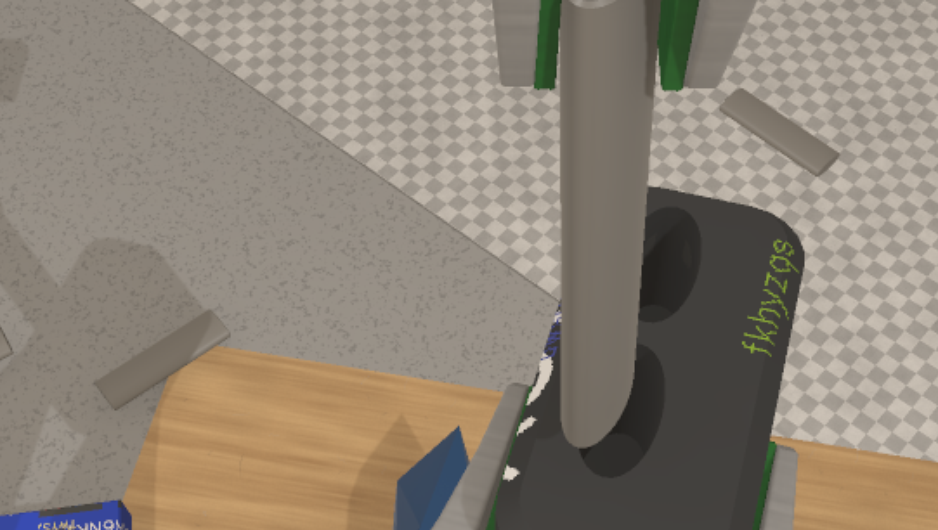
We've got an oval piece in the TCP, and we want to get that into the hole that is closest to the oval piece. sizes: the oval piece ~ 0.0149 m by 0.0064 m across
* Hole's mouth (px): (621, 408)
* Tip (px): (598, 391)
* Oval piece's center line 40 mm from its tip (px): (610, 60)
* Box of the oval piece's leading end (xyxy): [561, 336, 634, 449]
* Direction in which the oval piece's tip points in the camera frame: [0.05, 0.59, 0.80]
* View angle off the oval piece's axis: 37.8°

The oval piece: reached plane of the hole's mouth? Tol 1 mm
No
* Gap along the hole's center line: 4.8 mm
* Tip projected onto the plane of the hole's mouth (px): (594, 416)

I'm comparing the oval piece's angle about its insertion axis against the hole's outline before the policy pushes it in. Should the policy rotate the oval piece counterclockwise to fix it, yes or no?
Yes.

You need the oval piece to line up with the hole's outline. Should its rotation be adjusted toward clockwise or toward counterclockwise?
It should be adjusted toward counterclockwise.

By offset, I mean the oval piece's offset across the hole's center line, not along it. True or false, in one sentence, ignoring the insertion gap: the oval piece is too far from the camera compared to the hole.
False, it is not too far from the camera.

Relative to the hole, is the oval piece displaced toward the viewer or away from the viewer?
Toward the viewer

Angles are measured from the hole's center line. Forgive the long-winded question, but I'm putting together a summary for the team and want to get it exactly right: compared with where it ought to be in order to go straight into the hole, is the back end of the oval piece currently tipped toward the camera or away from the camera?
Away

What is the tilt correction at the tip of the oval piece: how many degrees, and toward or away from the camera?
4.4° away from the camera

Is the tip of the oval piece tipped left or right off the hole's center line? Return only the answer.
Right

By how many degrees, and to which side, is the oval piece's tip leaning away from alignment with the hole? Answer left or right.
3.3 degrees, right
